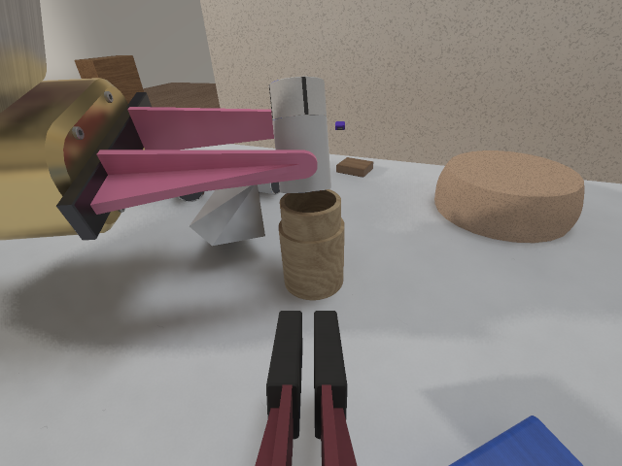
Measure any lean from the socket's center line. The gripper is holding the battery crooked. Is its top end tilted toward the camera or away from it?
away
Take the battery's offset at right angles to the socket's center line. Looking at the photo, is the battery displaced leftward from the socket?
Yes
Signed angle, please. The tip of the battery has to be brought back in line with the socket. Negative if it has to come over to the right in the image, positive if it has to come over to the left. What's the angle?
2°
